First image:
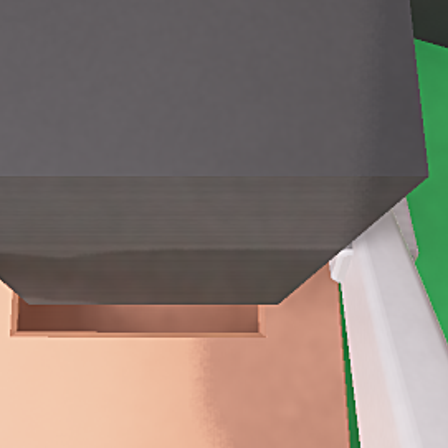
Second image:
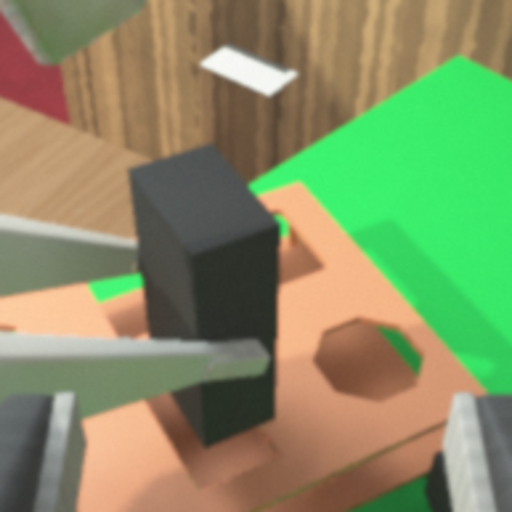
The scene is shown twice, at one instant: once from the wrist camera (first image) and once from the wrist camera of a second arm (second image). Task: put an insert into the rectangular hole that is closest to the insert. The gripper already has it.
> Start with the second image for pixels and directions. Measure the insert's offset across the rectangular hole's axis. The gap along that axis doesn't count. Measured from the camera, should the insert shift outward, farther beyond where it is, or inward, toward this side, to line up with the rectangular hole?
Outward

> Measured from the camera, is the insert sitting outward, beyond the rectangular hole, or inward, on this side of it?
Inward

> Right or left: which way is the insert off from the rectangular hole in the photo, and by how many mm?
Right, 1.2 mm

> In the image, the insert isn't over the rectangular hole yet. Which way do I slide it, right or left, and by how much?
Left, 1.2 mm

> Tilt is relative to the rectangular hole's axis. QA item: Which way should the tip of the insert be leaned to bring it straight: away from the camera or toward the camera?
The tip should be leaned 2° away from the camera.
